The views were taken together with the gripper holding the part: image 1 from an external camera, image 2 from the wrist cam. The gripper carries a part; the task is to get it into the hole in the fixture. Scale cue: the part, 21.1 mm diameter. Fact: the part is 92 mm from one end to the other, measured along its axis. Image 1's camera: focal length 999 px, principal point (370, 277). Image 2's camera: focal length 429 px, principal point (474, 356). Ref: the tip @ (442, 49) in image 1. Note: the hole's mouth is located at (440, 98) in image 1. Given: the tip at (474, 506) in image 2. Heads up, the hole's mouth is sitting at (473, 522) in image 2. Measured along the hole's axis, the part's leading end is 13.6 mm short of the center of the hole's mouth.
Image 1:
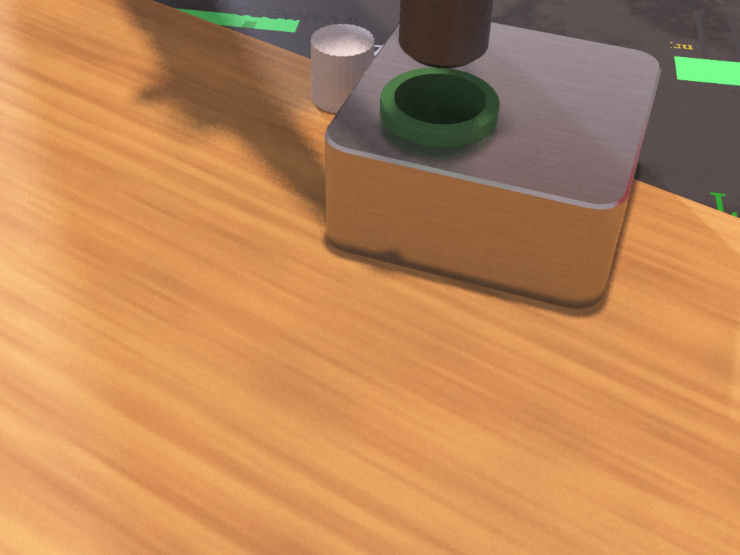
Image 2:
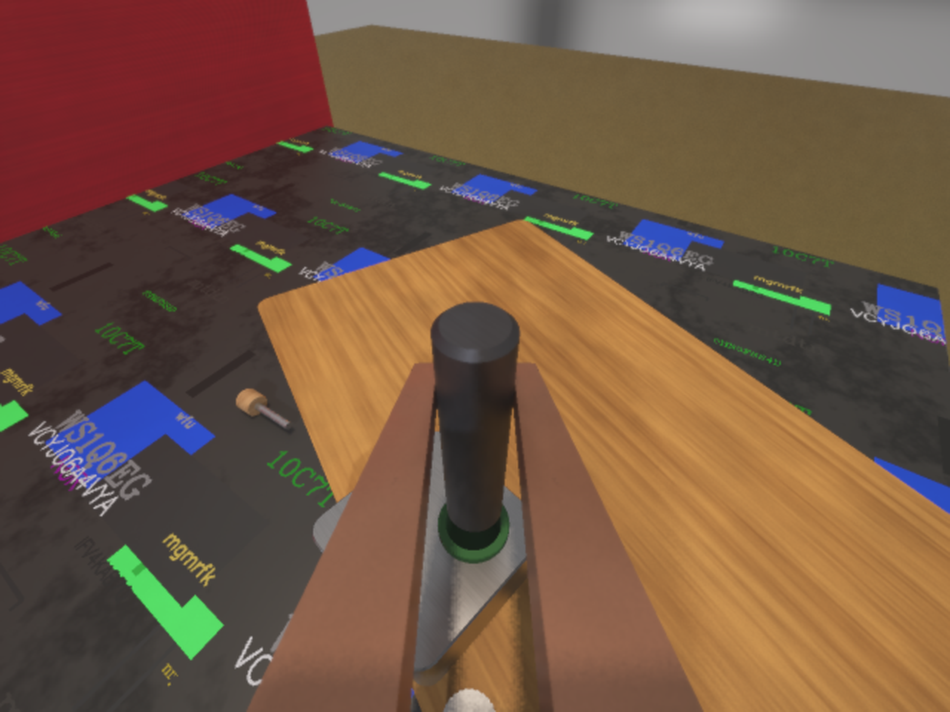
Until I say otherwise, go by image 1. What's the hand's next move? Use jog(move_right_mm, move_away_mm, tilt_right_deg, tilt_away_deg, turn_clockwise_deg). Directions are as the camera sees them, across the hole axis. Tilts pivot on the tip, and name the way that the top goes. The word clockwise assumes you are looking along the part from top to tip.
jog(0.3, 0.2, 0, 0, 0)
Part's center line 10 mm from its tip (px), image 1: (445, 10)
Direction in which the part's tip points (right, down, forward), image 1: [-0.02, 0.73, 0.69]
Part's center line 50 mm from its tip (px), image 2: (474, 430)
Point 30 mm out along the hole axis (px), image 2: (473, 485)
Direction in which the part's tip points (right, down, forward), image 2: [0.00, 0.71, 0.71]
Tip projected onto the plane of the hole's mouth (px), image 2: (474, 522)
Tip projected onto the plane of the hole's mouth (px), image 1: (438, 98)
